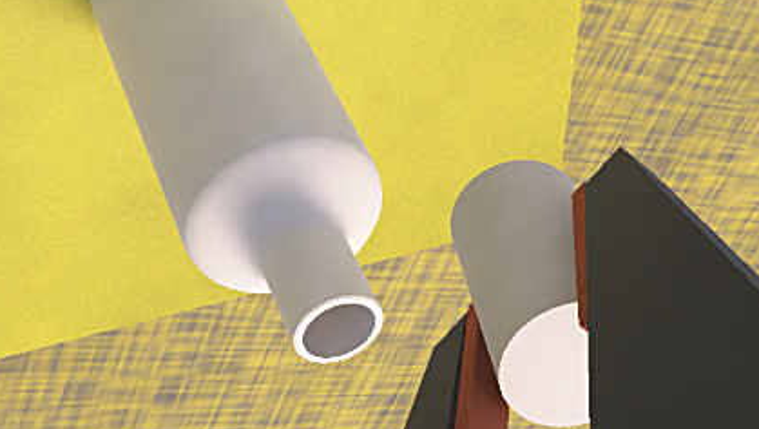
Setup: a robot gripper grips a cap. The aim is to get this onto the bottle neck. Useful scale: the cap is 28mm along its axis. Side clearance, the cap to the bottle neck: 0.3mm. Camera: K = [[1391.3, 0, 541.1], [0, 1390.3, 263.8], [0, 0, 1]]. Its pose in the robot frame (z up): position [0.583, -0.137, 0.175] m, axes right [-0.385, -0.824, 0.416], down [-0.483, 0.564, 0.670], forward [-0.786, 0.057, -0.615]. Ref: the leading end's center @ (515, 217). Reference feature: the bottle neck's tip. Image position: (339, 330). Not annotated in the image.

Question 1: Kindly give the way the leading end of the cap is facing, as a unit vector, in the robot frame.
[-0.29, -0.08, -0.95]
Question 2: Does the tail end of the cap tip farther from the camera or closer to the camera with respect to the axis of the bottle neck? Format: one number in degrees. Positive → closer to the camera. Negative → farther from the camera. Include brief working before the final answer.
Leading end at (515, 217)
20 mm back along its center line: (556, 319)
If it were straight, that would be at (594, 342)
The difference has a component of 30.6 px closer to the camera
At about 5.65 px/mm, that's 30.6 / 5.65 = 5.4 mm
Its tail end leans asin(5.4 / 20) = 16° that way, so its leading end points farther from the camera
Final answer: 16
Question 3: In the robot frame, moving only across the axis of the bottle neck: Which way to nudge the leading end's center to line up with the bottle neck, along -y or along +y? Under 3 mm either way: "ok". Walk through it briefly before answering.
Move right ≈ -23.8 mm, along [-0.17, -0.99, 0.00]
Move farther from the camera ≈ 5.7 mm, along [-0.99, 0.17, 0.00]
y: -23.8 × -0.99 + 5.7 × 0.17 = 24.5 mm
Final answer: +y
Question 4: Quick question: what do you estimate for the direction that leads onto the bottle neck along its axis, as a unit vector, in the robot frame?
[0.00, 0.00, -1.00]
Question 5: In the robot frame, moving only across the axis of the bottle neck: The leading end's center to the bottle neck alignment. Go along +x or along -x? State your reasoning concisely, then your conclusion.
Move right ≈ -23.8 mm, along [-0.17, -0.99, 0.00]
Move farther from the camera ≈ 5.7 mm, along [-0.99, 0.17, 0.00]
x: -23.8 × -0.17 + 5.7 × -0.99 = -1.6 mm
Final answer: -x
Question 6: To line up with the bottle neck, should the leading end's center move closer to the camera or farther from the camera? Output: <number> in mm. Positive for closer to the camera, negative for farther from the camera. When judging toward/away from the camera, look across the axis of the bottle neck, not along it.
-5.7
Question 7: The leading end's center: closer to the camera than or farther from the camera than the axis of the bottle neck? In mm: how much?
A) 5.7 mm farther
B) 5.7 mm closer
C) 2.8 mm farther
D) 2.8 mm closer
B
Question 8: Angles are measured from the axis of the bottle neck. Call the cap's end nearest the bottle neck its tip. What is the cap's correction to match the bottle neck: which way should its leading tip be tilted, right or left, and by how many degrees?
Left, 7 degrees
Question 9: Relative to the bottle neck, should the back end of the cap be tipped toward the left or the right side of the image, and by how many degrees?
Toward the right side, 7 degrees
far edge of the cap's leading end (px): (536, 267)
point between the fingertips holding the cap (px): (541, 257)
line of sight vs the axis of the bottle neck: 51°
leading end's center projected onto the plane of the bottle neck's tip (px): (507, 204)
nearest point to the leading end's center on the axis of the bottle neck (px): (346, 345)
